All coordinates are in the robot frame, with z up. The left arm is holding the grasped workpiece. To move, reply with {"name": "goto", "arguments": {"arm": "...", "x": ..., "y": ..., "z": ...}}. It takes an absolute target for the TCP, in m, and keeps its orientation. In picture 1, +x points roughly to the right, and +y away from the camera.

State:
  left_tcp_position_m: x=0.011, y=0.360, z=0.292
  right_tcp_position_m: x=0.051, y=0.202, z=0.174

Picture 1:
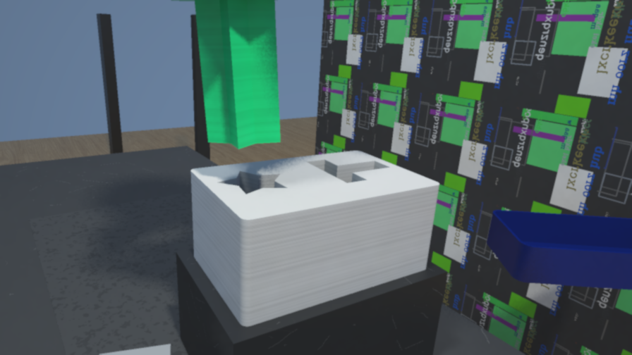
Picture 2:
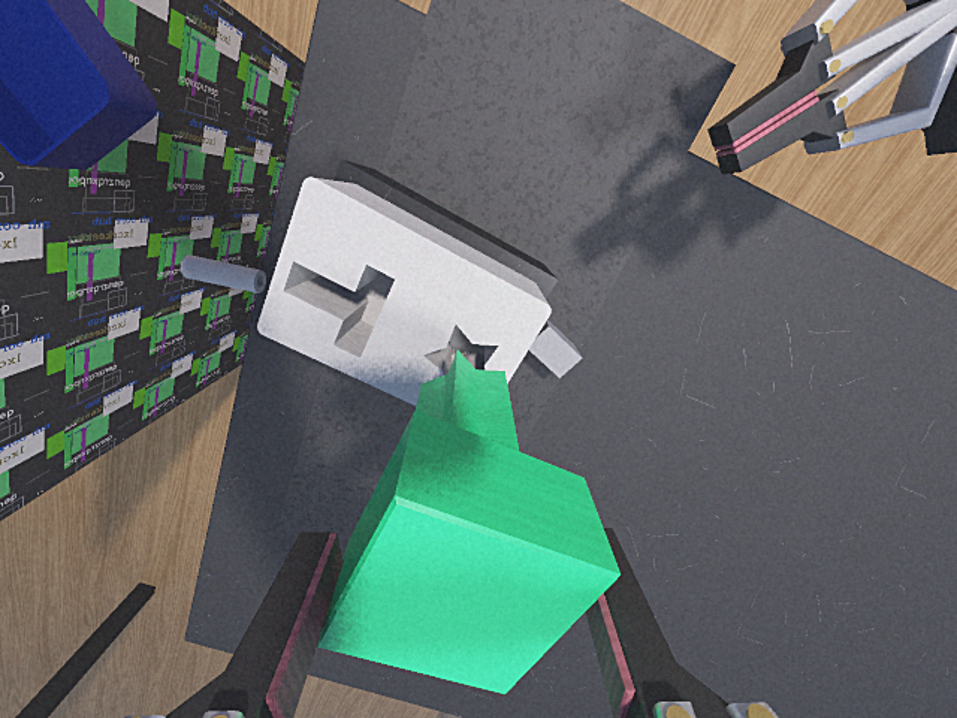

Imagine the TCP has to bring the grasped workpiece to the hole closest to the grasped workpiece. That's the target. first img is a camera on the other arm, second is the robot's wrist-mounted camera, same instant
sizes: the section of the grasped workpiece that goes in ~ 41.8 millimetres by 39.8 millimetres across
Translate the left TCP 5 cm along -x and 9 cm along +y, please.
{"name": "goto", "arguments": {"arm": "left", "x": -0.039, "y": 0.450, "z": 0.292}}
